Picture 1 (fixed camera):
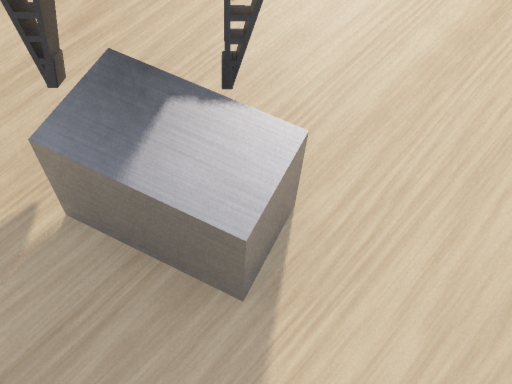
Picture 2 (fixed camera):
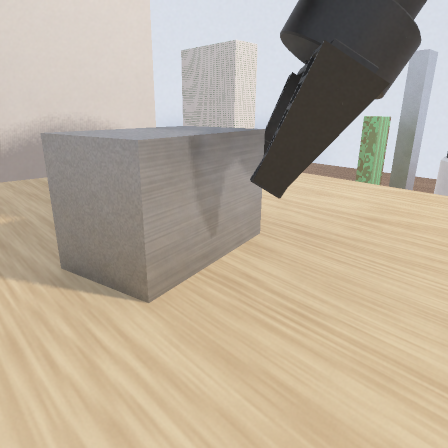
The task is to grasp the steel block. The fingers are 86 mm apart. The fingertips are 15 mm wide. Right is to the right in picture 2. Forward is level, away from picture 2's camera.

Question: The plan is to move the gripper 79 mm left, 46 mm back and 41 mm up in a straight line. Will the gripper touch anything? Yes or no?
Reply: Yes
